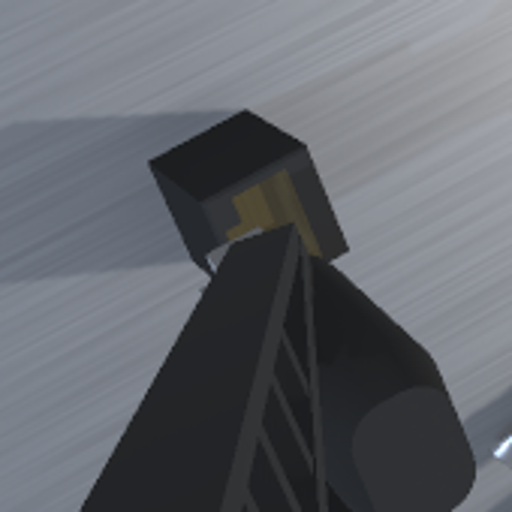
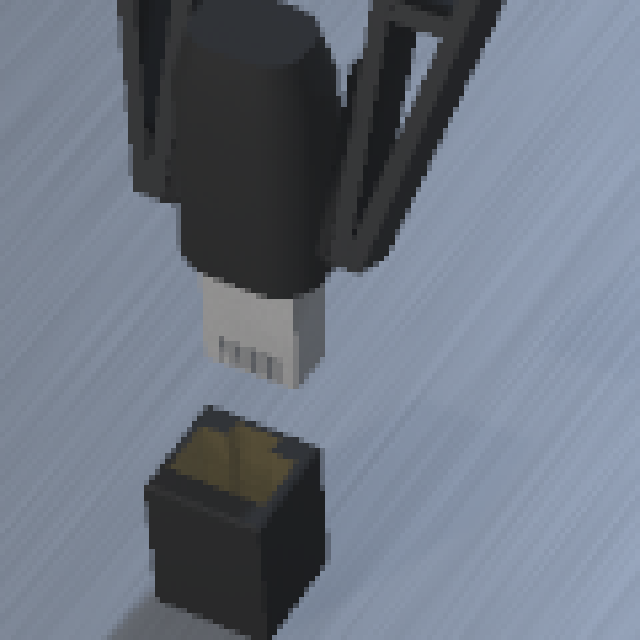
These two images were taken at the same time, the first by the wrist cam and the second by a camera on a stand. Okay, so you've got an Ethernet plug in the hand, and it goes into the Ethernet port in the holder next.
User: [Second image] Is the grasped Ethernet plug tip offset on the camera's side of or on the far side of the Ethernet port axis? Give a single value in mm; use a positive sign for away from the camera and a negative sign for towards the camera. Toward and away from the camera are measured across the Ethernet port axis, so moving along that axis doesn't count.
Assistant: +6
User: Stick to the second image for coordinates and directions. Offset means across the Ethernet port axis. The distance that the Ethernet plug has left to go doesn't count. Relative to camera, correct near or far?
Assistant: Near
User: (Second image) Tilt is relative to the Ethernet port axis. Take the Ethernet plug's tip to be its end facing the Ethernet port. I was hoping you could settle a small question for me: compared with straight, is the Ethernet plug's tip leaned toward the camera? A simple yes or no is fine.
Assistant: Yes
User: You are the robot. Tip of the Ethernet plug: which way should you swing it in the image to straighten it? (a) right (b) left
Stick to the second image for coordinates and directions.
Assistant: a
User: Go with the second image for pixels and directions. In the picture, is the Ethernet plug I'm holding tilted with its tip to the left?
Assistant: Yes
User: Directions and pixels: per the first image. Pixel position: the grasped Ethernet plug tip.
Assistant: (251, 283)
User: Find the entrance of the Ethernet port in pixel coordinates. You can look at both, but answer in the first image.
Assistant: (278, 228)
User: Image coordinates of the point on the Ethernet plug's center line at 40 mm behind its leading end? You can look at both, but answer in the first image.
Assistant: (392, 435)
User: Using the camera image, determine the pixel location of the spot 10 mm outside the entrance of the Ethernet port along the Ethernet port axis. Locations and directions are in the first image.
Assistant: (312, 253)
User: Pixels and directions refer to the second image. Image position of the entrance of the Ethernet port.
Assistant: (232, 465)
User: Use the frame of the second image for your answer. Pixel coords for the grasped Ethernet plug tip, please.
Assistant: (265, 357)
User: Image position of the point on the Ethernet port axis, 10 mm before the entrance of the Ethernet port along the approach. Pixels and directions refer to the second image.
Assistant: (226, 402)
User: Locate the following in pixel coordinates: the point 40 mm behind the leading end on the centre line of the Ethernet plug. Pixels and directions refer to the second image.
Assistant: (254, 67)
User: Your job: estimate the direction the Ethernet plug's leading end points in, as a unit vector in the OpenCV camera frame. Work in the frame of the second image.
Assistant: [0.02, 0.60, 0.80]
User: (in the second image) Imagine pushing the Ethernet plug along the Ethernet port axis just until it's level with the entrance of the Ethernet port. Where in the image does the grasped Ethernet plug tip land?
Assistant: (270, 420)
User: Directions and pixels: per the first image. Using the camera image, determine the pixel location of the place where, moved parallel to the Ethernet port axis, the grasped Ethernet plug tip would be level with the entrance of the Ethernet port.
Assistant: (219, 257)
